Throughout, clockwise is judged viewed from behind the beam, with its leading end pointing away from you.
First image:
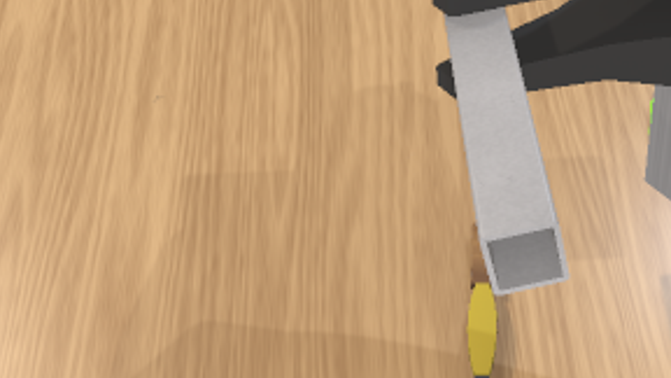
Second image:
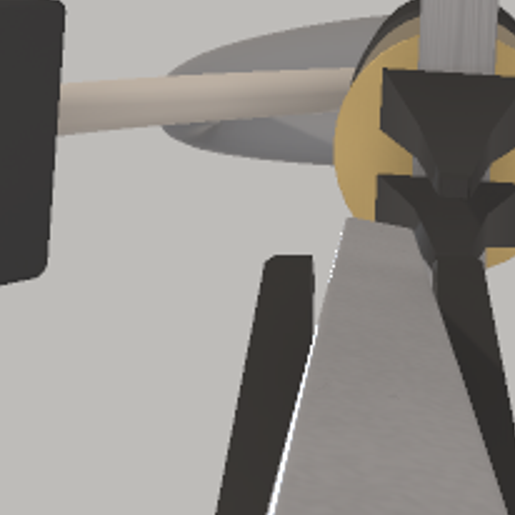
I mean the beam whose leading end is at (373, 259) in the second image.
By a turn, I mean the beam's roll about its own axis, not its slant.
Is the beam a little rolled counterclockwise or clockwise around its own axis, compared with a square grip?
clockwise

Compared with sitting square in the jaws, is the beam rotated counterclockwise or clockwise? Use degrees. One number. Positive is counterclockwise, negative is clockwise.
-11

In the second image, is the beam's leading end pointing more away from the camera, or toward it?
away
